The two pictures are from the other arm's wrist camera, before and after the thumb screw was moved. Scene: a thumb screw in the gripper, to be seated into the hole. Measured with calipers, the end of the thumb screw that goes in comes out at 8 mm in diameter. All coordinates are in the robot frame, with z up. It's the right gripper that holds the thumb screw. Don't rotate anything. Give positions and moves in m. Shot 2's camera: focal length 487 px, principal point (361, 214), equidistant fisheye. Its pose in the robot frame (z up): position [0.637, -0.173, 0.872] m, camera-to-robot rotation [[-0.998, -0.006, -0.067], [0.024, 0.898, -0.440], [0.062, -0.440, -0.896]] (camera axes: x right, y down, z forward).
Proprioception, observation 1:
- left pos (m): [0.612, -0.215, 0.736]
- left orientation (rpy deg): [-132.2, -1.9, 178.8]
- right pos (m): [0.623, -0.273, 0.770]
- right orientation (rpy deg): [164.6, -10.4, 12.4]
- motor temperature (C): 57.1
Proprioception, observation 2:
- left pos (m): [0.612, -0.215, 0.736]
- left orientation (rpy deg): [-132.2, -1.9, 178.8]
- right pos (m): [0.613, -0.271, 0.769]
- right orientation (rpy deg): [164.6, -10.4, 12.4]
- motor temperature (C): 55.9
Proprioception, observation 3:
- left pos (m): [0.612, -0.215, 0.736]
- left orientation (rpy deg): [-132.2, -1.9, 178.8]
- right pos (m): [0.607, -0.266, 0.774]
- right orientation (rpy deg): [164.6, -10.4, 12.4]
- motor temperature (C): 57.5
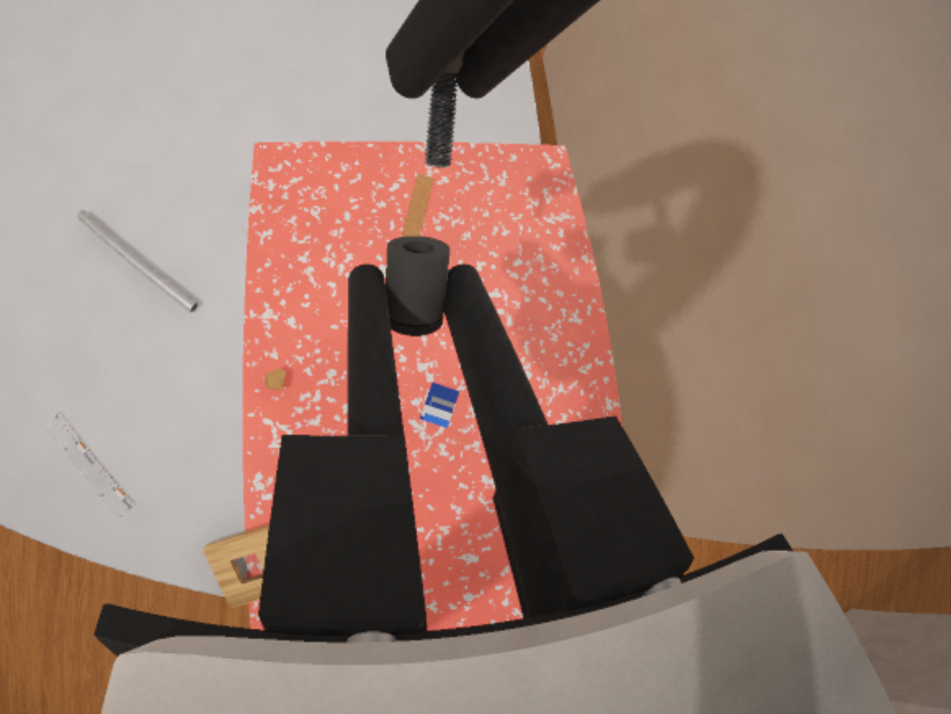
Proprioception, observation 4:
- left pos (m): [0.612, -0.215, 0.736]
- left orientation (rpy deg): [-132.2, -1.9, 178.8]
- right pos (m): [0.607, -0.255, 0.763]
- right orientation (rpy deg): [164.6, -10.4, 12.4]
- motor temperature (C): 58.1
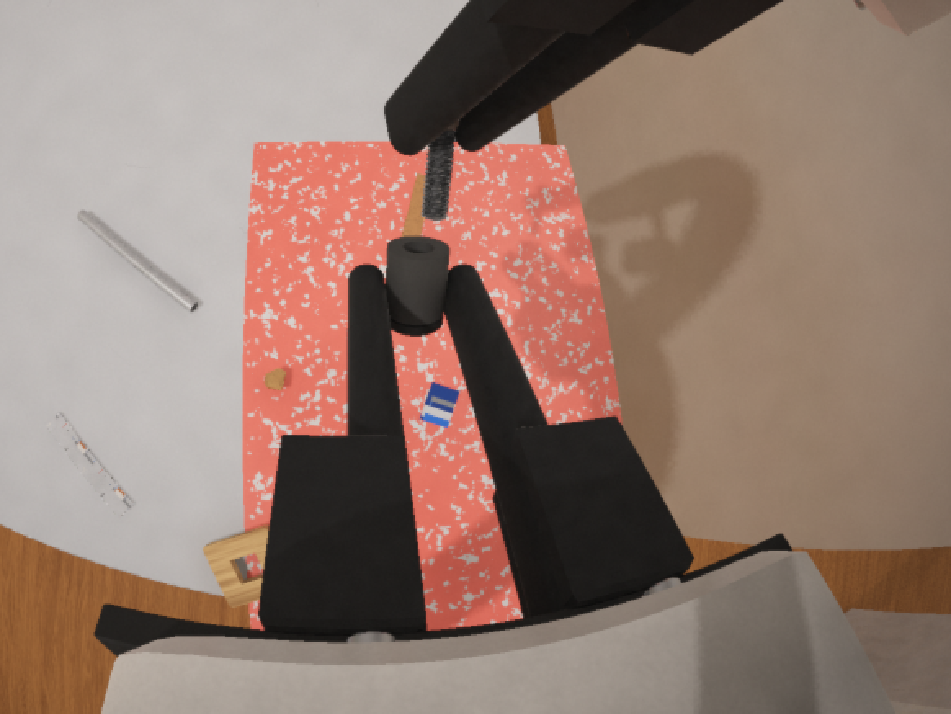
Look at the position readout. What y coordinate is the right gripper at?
-0.255
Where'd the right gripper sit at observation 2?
[0.613, -0.271, 0.769]
